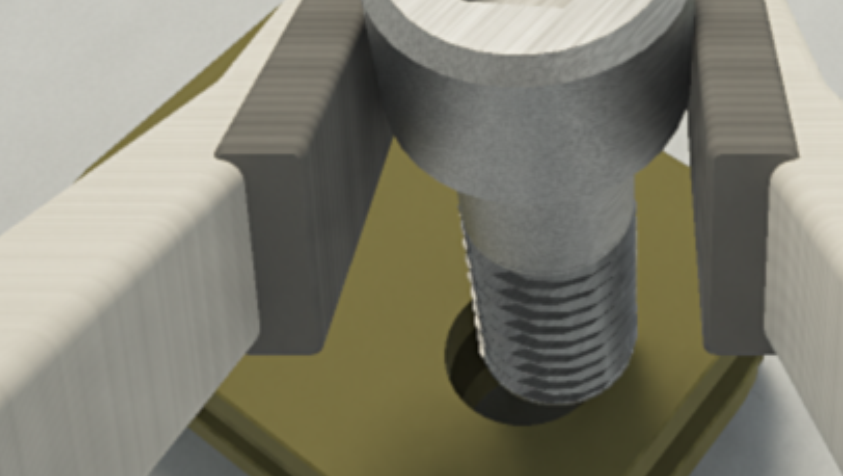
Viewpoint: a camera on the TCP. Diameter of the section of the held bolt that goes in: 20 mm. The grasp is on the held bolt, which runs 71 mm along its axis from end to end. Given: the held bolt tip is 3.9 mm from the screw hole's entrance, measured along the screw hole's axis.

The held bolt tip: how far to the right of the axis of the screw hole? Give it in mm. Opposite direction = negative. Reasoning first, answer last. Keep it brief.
Tip at (559, 338), screw hole at (526, 349)
Gap along the axis ≈ 3.9 mm
Pushed straight in, it lands at (560, 353)
Its miss has a component of 33.4 px right
Scale that way ≈ 7.84 px/mm
Offset = 33.4 / 7.84 = 4.3 mm
Answer: 4.3
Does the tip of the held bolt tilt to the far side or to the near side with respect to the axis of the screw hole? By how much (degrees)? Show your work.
Tip at (559, 338)
50 mm back along its center line: (538, 86)
If it were straight, that would be at (540, 97)
The difference has a component of 11.5 px to the far side
At about 7.87 px/mm, that's 11.5 / 7.87 = 1.5 mm
Its top leans asin(1.5 / 50) = 2° that way, so its tip points to the near side
Answer: near side, 2 degrees
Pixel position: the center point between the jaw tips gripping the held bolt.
(540, 53)
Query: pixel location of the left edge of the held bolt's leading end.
(487, 346)
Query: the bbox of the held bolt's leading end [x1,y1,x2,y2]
[487, 277, 630, 403]
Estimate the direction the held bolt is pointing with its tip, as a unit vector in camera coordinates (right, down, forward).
[0.00, 0.65, 0.76]
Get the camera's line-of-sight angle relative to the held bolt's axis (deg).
30 degrees
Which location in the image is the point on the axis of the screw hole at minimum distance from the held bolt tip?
(524, 335)
